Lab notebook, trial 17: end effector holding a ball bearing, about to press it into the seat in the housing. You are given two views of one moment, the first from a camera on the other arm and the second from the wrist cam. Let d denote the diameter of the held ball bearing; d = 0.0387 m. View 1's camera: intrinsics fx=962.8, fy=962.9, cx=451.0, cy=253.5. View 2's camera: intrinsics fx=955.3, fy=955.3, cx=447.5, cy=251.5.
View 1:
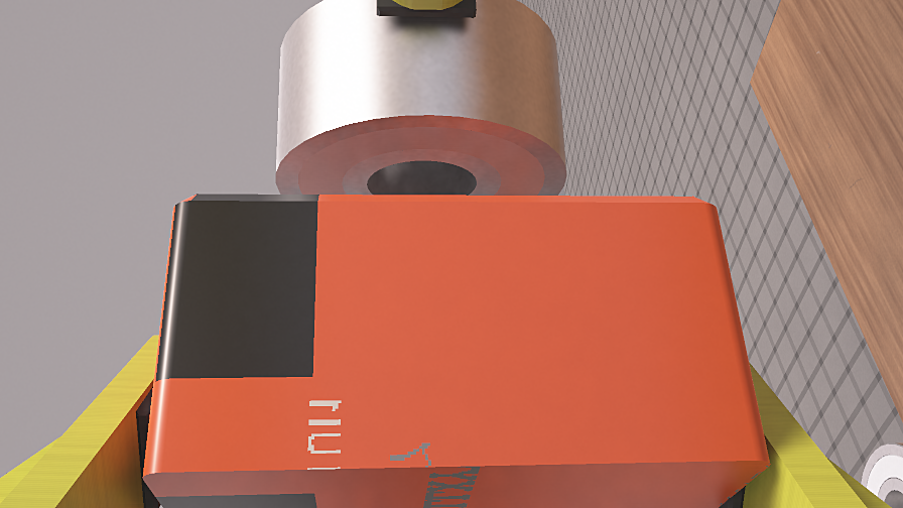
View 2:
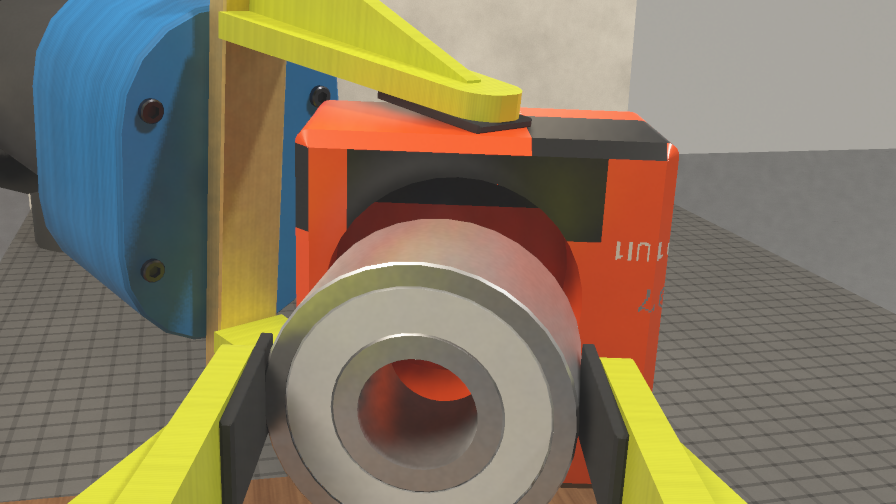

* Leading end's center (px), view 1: (421, 184)
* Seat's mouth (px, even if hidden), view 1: (409, 287)
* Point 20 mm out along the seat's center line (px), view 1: (406, 159)
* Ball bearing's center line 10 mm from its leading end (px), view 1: (420, 118)
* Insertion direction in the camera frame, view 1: [0.04, 0.87, -0.49]
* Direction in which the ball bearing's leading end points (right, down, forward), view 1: [0.03, 0.94, -0.35]
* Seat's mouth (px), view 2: (452, 303)
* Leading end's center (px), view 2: (441, 352)
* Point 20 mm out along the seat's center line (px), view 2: (454, 356)
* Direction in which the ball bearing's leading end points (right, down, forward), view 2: [0.15, -0.30, 0.94]
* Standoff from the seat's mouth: 14.6 mm
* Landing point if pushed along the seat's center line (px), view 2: (441, 314)
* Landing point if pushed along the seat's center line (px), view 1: (425, 281)

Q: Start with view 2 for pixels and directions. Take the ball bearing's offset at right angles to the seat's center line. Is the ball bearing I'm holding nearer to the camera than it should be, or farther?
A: It's farther than it should be.

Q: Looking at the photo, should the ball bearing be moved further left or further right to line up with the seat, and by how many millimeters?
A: Further right, 1.8 mm

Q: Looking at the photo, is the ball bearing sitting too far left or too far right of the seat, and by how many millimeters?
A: Too far left, 1.8 mm

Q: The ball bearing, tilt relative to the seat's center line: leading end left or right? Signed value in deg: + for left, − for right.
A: -9

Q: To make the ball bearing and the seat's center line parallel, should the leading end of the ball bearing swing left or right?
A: Left

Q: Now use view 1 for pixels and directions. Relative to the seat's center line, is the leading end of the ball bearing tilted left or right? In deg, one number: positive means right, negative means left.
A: -1

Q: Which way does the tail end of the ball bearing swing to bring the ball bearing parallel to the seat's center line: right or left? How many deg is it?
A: 1° left

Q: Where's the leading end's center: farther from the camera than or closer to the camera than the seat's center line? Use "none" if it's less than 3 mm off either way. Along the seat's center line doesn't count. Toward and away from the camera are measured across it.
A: none
